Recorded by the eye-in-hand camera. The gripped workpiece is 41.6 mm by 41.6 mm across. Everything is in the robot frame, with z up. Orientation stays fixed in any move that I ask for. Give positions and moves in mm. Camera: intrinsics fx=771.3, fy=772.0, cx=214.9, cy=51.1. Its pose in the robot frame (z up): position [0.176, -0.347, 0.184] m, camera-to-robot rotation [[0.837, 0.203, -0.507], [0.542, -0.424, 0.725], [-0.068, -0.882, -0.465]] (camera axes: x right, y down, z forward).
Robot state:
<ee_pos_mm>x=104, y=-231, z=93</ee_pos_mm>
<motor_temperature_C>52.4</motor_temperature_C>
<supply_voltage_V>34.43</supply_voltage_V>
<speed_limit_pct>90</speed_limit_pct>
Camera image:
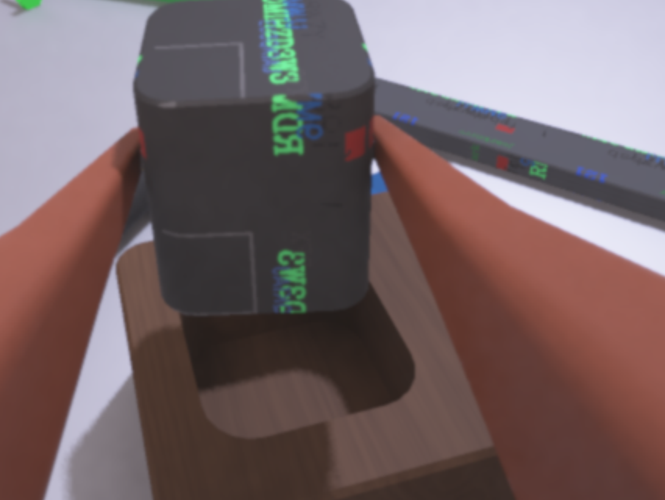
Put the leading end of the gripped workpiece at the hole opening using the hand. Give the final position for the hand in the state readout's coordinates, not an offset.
x=109, y=-229, z=66

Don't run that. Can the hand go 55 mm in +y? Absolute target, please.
x=104, y=-176, z=93
